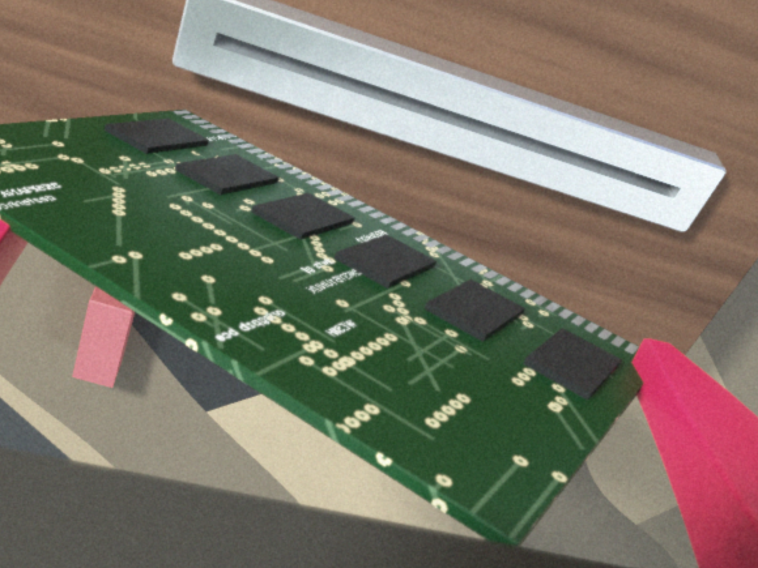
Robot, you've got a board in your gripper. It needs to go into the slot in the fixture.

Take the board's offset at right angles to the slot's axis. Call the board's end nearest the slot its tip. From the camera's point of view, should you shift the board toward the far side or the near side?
The near side
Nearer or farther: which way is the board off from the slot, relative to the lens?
Farther
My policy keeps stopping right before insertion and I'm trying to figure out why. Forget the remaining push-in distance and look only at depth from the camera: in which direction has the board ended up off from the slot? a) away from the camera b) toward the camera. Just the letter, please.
a
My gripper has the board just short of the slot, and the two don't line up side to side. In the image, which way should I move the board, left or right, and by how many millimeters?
Right, 11.0 mm
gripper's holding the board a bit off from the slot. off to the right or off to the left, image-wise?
to the left
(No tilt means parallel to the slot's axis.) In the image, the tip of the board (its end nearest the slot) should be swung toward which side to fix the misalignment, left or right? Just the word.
left
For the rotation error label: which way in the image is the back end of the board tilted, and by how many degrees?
Left, 26°
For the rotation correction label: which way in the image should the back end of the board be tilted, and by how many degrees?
Right, 26°
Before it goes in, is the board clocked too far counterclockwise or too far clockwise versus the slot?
counterclockwise
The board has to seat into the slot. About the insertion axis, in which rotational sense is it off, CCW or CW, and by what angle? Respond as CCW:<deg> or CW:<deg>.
CCW:4
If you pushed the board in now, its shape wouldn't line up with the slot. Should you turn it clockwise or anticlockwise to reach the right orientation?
Turn it clockwise.
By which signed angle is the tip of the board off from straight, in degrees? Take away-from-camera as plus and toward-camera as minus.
+25°
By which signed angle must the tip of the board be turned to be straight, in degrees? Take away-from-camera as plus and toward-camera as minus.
-25°
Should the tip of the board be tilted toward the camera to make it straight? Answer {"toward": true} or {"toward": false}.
{"toward": true}
